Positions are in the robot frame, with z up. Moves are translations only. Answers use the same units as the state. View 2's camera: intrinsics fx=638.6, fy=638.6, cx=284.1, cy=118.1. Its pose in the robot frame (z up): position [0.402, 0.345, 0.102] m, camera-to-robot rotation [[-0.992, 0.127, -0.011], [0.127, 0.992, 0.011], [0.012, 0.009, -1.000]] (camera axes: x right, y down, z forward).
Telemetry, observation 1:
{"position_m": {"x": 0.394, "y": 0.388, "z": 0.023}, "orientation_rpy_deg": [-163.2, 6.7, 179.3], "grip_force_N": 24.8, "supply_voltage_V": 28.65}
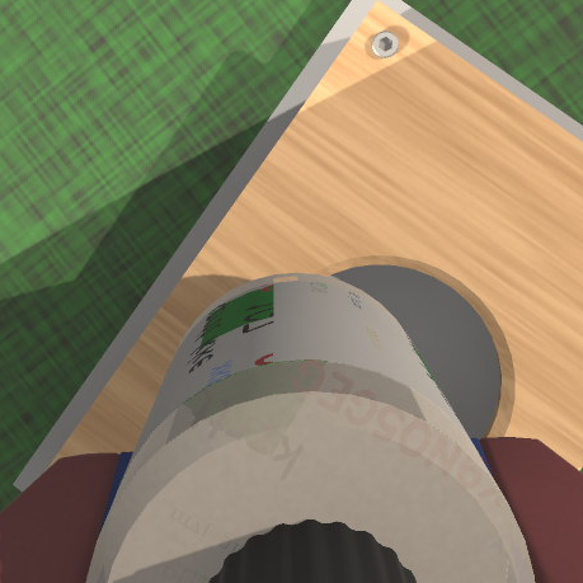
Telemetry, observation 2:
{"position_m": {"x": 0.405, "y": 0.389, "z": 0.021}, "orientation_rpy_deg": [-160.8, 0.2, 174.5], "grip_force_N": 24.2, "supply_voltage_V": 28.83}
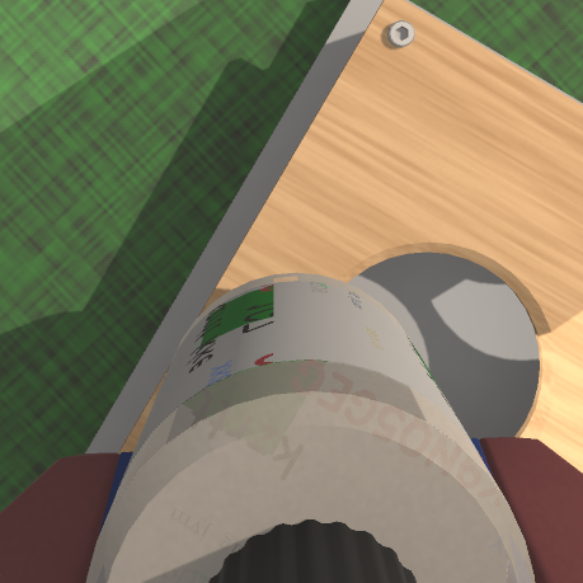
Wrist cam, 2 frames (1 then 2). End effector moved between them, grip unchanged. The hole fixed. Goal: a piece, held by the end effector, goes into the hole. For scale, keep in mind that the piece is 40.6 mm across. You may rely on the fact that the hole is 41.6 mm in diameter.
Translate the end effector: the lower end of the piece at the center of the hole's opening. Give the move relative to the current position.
{"x": -0.023, "y": 0.004, "z": -0.011}
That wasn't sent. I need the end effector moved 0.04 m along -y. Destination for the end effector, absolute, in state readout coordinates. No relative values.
{"x": 0.405, "y": 0.349, "z": 0.021}
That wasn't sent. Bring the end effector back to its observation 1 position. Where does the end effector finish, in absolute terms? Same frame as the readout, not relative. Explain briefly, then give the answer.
Now at {"x": 0.405, "y": 0.389, "z": 0.021}
Move by {"x": -0.011, "y": -0.001, "z": 0.002}
x: 0.405 - 0.011 = 0.394
y: 0.389 - 0.001 = 0.388
z: 0.021 + 0.002 = 0.023
Answer: {"x": 0.394, "y": 0.388, "z": 0.023}
